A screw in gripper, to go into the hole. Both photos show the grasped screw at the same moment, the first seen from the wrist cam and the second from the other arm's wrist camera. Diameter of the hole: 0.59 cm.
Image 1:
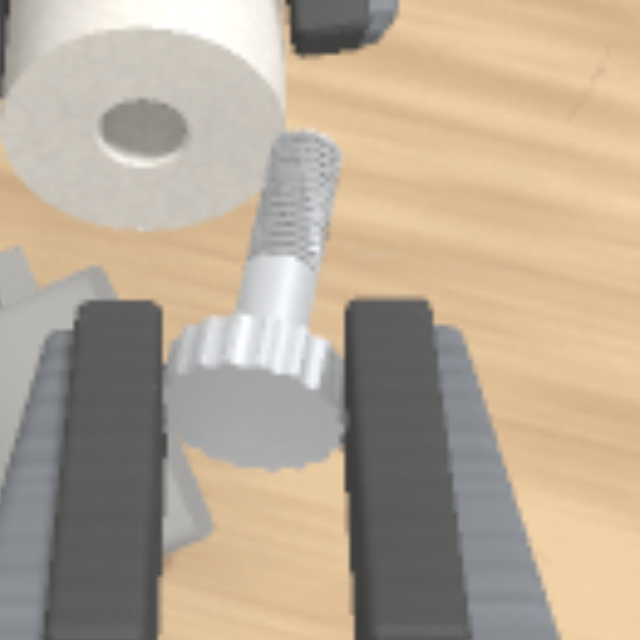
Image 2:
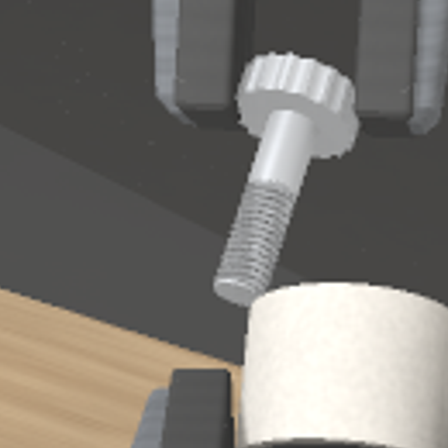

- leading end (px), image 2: (238, 294)
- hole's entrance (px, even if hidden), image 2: (357, 322)
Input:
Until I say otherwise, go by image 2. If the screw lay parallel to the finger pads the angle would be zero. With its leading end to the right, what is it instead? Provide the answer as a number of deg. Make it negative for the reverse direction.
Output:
-10
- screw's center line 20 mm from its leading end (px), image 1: (256, 392)
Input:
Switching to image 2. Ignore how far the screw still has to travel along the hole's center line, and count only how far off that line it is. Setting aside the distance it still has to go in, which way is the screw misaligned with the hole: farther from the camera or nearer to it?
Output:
Farther
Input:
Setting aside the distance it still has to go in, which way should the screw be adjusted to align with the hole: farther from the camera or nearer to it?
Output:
Nearer
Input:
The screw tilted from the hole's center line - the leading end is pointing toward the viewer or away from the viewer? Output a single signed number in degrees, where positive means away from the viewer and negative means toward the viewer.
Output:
-3
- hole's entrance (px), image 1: (143, 133)
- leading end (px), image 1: (306, 151)
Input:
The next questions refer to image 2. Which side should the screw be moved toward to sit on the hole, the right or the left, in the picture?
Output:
right
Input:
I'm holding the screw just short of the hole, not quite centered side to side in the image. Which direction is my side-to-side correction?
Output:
Rightward.
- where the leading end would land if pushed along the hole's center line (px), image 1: (306, 130)
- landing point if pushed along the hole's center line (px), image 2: (235, 315)
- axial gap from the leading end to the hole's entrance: 2.0 mm
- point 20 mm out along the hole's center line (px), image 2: (375, 120)
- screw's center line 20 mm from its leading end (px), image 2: (298, 108)
